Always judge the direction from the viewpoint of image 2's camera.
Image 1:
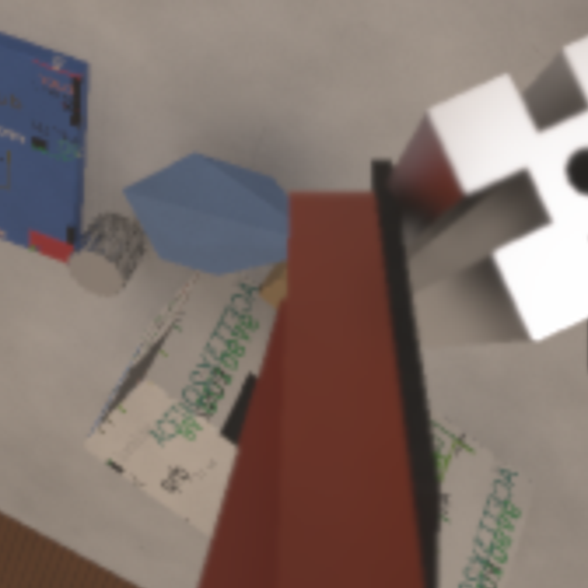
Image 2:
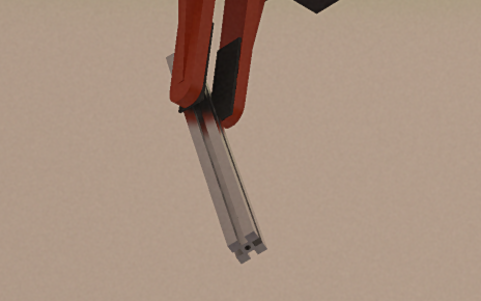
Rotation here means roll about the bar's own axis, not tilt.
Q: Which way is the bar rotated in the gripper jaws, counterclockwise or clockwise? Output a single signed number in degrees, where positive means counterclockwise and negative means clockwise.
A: -24.1
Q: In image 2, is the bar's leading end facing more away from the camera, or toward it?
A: Toward
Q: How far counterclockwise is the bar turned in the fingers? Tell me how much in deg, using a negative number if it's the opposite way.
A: -24.1
